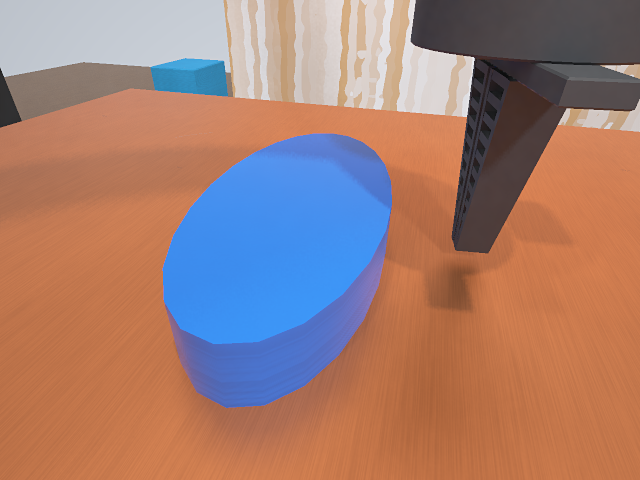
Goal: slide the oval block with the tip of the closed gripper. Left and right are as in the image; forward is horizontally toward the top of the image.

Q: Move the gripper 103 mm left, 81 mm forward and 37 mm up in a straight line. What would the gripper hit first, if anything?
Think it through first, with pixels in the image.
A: Path of the gripper's tip: (469, 244) to (245, 100)
Height above the table: 6 mm to 44 mm
After 33 mm, a finger hits the oval block at (391, 186).
Answer: The oval block
